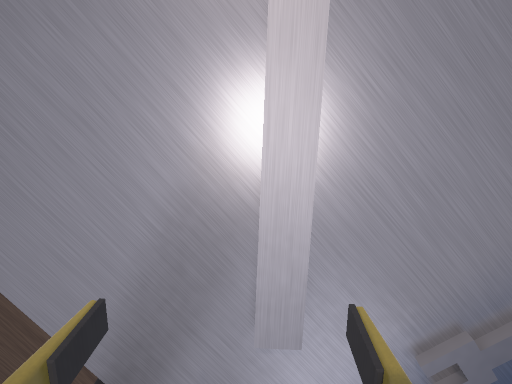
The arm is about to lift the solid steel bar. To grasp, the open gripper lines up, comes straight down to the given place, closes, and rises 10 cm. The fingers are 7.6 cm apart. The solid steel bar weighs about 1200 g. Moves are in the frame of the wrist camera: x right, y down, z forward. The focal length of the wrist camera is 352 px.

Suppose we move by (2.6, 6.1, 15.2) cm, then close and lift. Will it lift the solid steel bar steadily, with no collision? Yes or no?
No
